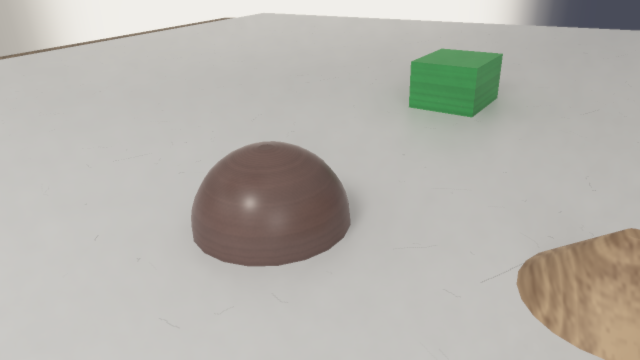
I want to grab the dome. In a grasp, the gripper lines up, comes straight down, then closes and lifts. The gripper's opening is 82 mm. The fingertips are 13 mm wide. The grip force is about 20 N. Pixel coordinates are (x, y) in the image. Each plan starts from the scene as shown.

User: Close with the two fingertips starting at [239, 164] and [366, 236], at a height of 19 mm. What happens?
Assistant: A finger hits the dome on the way in.

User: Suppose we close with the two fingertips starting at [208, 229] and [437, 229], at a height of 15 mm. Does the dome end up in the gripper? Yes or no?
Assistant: No
